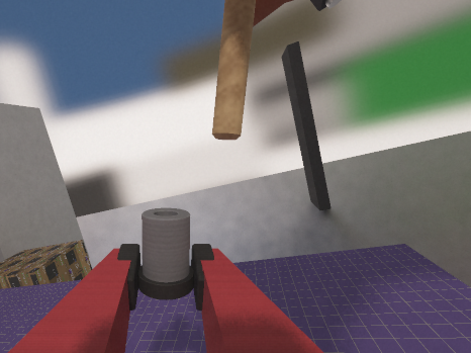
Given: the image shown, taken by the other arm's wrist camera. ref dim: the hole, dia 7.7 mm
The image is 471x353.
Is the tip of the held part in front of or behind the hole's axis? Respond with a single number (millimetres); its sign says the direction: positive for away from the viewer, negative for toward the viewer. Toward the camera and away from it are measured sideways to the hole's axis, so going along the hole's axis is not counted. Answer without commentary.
-23.3
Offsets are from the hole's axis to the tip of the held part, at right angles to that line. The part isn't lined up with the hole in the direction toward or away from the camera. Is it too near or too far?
Too near
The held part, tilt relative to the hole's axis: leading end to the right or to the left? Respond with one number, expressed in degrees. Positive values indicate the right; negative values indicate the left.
-4
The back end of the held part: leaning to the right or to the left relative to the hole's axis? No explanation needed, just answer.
Right
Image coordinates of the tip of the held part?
(225, 139)
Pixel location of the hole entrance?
(165, 212)
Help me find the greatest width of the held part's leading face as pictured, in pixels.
21 px
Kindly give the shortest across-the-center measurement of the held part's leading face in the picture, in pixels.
2 px
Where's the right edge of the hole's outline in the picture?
(178, 213)
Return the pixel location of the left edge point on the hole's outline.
(154, 212)
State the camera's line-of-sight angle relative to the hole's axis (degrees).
77°
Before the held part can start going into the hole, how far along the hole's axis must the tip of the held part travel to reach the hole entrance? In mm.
21.3 mm
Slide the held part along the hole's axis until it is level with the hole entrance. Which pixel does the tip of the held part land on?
(222, 239)
